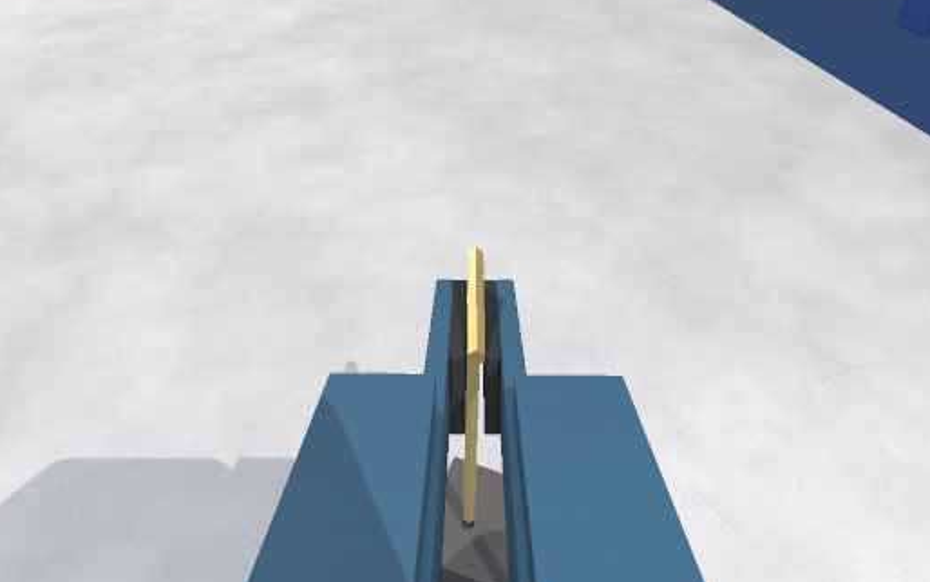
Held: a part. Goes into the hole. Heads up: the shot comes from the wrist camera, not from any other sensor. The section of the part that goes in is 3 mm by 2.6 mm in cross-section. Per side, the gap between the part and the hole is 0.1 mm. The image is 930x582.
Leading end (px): (468, 517)
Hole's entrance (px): (467, 522)
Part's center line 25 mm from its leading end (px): (470, 443)
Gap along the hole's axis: 3 mm
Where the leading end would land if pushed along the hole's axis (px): (469, 524)

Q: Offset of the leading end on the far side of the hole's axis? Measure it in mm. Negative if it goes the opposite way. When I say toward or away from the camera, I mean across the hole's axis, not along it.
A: 0

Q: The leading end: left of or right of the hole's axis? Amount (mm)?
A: 0 mm

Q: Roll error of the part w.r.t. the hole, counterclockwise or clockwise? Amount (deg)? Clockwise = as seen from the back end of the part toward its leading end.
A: Hard to tell from this view: somewhere between 16.0 deg counterclockwise and 52.0 deg counterclockwise. A closer look or another angle would help.

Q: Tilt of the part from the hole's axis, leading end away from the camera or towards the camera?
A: Towards

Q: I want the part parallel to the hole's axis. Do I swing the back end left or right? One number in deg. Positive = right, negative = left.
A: -1.3
